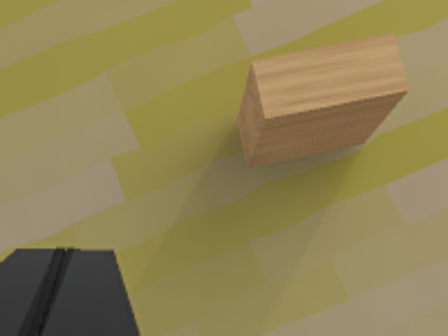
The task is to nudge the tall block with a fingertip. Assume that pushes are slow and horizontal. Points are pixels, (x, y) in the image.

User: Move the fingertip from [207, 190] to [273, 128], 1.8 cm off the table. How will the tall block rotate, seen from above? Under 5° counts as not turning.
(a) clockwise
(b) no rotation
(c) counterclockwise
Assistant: a
